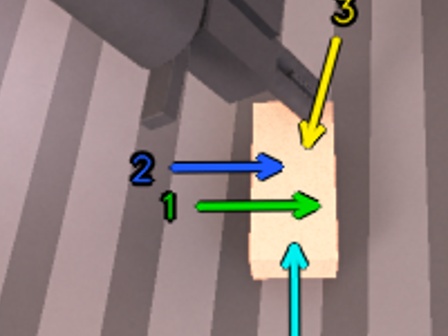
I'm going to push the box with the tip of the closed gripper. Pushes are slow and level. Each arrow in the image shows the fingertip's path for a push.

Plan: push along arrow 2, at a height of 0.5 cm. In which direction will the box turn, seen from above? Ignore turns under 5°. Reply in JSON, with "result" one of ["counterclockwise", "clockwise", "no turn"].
{"result": "clockwise"}
